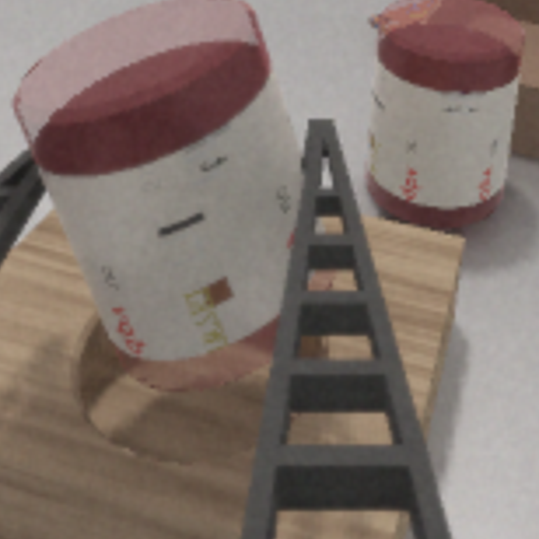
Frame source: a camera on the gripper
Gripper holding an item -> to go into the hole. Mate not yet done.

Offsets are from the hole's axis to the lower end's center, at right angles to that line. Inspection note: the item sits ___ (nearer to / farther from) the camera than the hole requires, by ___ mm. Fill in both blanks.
Nearer to, 2.3 mm
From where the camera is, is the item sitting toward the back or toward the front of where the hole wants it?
front
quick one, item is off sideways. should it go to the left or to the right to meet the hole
to the left
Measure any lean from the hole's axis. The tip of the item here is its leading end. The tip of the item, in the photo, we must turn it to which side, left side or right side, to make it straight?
left
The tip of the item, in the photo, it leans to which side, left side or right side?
right
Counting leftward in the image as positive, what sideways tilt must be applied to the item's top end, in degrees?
-19°
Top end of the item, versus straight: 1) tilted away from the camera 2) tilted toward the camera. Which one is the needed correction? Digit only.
2
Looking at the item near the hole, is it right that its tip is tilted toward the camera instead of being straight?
Yes
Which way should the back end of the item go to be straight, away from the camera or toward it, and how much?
Toward the camera, 4 degrees.
